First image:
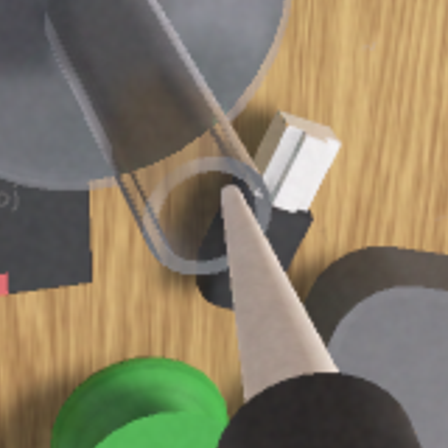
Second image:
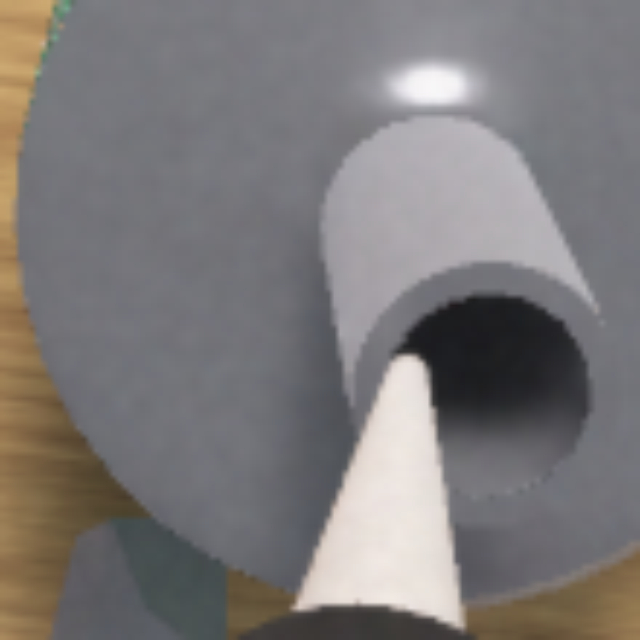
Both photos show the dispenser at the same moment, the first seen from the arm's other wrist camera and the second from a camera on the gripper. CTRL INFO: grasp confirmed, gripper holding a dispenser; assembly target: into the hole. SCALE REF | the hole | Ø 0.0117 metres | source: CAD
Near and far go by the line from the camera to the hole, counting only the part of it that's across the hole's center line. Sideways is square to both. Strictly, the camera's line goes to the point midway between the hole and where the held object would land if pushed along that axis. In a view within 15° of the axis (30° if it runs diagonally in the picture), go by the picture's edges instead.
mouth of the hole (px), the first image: (207, 216)
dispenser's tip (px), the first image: (230, 194)
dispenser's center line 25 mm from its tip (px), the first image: (264, 300)
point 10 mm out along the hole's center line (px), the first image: (231, 261)
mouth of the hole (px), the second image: (486, 396)
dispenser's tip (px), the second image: (407, 375)
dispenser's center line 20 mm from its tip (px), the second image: (392, 505)
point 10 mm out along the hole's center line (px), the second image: (499, 435)
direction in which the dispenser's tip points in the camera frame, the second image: [0.15, -0.45, 0.88]
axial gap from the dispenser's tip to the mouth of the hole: 4.1 mm
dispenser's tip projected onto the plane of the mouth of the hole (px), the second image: (403, 360)
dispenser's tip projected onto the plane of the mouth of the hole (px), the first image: (220, 176)
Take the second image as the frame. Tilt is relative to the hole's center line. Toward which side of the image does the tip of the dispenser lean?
Right
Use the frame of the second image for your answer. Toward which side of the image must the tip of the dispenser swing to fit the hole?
Left
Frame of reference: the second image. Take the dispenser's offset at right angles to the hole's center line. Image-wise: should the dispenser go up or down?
Down
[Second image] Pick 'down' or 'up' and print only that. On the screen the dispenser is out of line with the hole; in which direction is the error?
up
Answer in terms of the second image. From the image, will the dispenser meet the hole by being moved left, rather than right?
No
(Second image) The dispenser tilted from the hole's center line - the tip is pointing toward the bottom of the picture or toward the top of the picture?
up
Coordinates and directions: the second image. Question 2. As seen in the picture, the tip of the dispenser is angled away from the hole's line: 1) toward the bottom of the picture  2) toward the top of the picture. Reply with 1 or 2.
2
